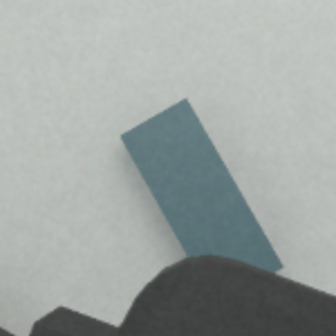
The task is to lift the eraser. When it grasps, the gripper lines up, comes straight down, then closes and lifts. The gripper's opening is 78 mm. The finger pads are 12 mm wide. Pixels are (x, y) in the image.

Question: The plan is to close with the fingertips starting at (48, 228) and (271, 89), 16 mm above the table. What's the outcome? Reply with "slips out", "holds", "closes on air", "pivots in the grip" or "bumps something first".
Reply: closes on air
